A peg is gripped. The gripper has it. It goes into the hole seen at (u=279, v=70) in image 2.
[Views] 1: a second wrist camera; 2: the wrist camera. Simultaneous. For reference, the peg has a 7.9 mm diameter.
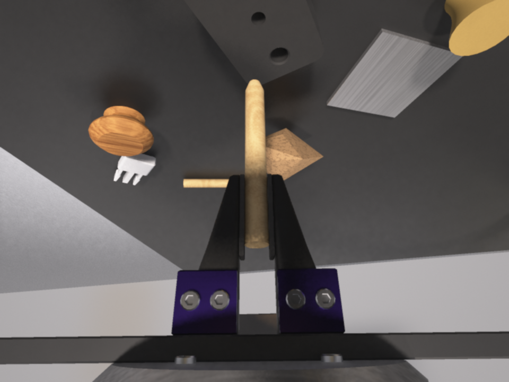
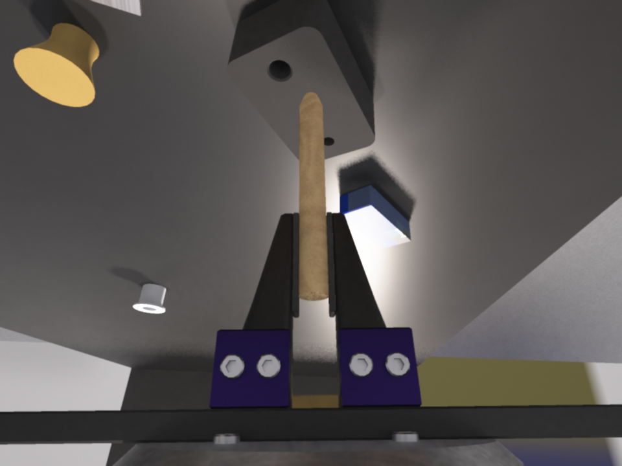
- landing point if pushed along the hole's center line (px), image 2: (312, 69)

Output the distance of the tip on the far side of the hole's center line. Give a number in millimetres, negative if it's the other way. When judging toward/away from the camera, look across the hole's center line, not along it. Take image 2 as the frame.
-2.5

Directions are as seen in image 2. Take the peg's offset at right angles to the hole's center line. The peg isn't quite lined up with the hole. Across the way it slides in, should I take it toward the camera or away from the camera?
away
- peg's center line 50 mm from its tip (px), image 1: (256, 187)
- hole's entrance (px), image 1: (279, 56)
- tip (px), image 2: (311, 97)
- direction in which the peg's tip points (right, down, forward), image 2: [-0.01, -0.89, 0.45]
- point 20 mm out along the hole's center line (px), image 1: (284, 90)
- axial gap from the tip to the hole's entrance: 14.5 mm
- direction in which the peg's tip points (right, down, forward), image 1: [-0.01, -0.89, 0.45]
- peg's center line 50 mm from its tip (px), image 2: (312, 225)
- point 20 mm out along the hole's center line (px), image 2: (274, 110)
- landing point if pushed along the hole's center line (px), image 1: (252, 59)
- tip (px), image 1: (254, 83)

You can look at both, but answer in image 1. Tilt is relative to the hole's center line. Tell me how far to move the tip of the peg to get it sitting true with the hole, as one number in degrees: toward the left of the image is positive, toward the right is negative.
3.1°

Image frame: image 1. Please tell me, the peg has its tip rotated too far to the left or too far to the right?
Too far to the right.
